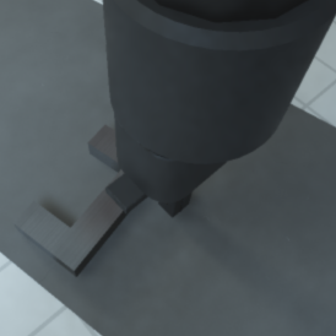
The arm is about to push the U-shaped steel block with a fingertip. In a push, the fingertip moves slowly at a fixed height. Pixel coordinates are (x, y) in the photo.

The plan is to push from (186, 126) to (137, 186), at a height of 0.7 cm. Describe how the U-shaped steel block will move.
It slides, and turns clockwise by about 10° (seen from above).
